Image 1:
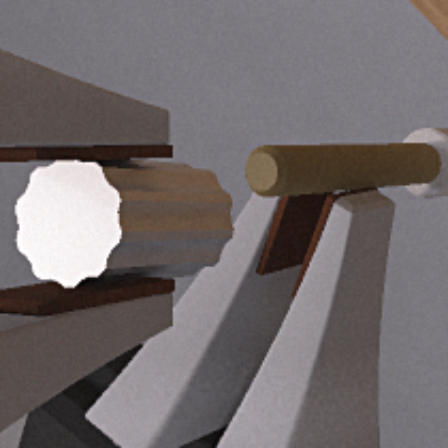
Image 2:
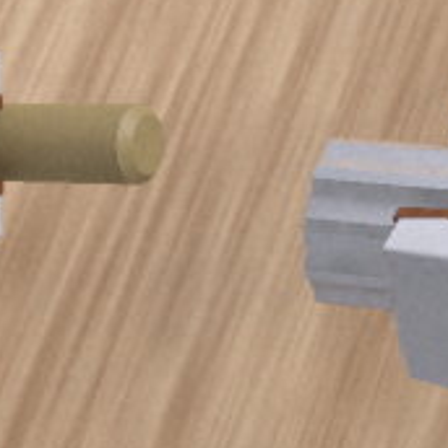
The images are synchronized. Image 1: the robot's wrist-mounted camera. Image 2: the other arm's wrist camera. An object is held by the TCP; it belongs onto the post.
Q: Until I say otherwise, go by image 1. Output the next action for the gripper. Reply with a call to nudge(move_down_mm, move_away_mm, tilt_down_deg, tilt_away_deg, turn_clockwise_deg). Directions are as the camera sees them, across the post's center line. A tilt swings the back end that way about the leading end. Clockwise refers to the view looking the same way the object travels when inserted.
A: nudge(-6.3, 3.7, 4, 7, 0)
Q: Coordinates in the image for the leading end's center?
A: (186, 220)
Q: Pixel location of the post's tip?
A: (261, 171)
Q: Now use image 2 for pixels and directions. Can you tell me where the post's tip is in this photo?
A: (149, 144)
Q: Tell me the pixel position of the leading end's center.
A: (330, 218)
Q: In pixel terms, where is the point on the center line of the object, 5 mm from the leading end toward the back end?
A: (382, 223)
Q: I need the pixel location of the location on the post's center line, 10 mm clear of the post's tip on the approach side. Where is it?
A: (236, 145)
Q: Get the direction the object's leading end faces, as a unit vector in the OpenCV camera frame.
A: [-0.97, -0.06, 0.22]
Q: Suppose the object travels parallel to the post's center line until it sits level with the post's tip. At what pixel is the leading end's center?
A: (130, 211)
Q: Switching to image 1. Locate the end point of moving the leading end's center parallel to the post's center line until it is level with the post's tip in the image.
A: (283, 209)
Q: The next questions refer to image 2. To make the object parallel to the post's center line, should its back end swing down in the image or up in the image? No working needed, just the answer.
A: Up
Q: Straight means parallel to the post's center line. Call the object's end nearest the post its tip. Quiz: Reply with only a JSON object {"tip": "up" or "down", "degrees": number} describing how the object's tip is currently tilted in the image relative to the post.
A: {"tip": "up", "degrees": 3}
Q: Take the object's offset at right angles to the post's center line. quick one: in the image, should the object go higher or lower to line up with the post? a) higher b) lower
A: a
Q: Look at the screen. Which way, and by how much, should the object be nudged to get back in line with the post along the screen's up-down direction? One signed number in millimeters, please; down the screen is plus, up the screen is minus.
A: -6.8 mm
